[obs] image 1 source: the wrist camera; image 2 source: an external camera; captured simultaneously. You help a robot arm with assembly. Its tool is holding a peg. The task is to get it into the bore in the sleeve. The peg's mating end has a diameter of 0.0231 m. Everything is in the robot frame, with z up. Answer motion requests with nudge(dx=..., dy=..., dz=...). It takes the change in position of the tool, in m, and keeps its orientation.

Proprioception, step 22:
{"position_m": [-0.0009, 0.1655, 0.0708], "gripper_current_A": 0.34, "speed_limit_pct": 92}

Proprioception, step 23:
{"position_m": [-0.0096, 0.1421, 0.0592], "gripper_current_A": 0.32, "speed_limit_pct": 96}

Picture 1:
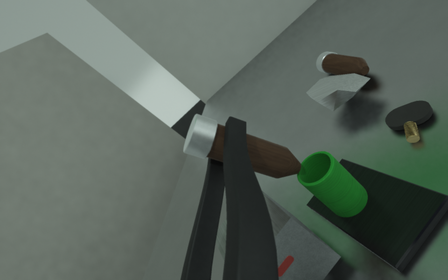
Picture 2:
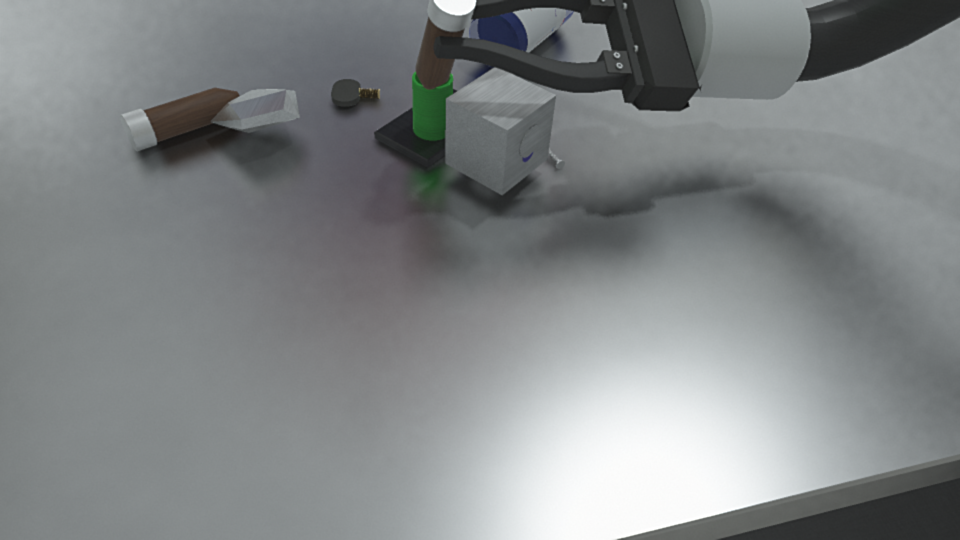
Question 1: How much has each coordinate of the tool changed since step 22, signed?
[-0.0087, -0.0234, -0.0116]
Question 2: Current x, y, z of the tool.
[-0.0096, 0.1421, 0.0592]
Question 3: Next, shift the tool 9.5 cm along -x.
nudge(dx=-0.0950, dy=0.0000, dz=0.0000)
